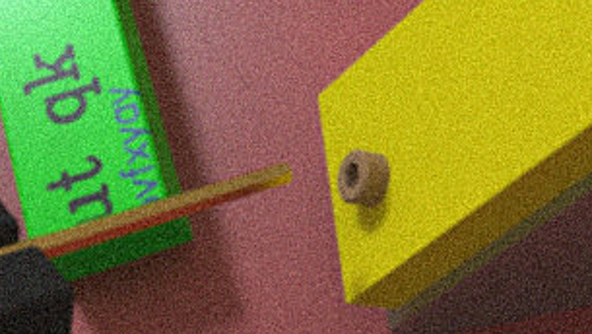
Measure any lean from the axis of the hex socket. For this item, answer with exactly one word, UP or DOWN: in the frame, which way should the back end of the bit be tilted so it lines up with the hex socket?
UP
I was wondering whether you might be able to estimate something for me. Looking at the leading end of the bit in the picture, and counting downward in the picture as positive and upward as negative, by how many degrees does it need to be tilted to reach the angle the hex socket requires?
+24°
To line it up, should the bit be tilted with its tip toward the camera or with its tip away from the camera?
Tilt it 4° with its tip toward the camera.
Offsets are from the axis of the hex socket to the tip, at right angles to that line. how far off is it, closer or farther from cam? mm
farther, 1.8 mm
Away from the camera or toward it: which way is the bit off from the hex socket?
away
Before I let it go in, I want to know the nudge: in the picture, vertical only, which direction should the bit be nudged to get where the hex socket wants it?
Up
